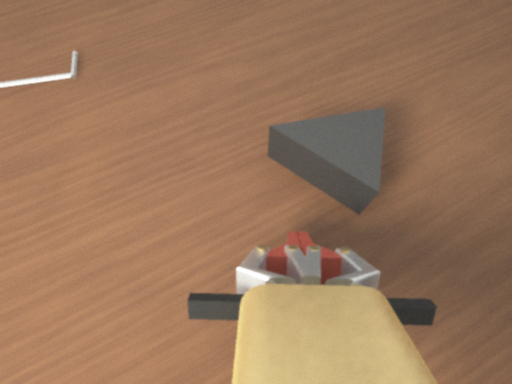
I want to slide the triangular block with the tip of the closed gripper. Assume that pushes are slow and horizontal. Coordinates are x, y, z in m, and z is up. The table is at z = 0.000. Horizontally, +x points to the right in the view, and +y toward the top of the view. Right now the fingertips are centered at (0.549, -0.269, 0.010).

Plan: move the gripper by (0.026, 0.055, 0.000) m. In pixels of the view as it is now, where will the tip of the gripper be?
(330, 165)

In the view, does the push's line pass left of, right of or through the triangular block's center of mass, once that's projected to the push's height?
Through it

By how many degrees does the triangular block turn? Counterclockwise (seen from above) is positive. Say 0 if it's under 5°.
0
